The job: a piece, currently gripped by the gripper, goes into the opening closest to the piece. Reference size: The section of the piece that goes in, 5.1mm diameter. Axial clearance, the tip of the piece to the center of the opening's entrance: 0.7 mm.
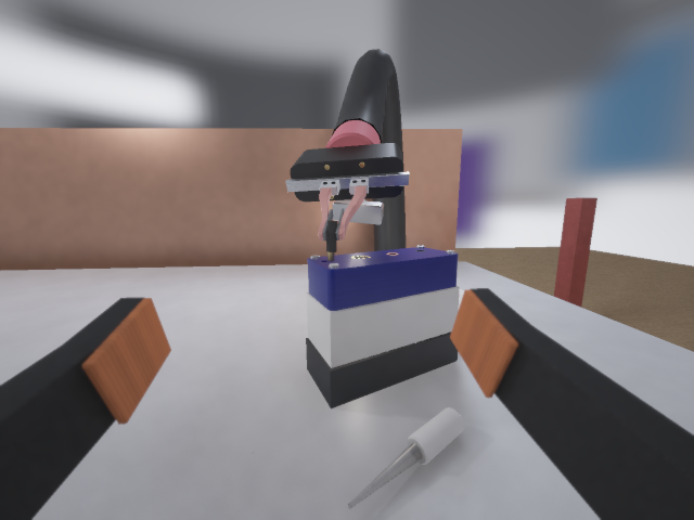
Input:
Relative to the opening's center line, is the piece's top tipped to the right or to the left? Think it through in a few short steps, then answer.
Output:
Tip at [330, 260]
20 mm back along its center line: [332, 232]
If it were straight, that would be at [330, 232]
The difference has a component of 1.7 px to the right
At about 1.41 px/mm, that's 1.7 / 1.41 = 1.2 mm
Its top leans asin(1.2 / 20) = 3° that way, so its tip points to the left
Final answer: Right
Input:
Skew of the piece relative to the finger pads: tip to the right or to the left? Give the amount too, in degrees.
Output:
Left, 4 degrees
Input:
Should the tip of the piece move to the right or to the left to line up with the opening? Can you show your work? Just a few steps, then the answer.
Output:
Tip at [330, 260], opening at [324, 261]
Gap along the axis ≈ 0.7 mm
Pushed straight in, it lands at [330, 261]
Its miss has a component of 6.4 px to the right
Scale that way ≈ 1.39 px/mm
Offset = 6.4 / 1.39 = 4.6 mm
Final answer: Left
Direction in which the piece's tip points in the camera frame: [-0.05, 1.00, 0.09]
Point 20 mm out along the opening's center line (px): [323, 233]
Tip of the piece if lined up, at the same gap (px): [324, 260]
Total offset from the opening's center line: 4.9 mm
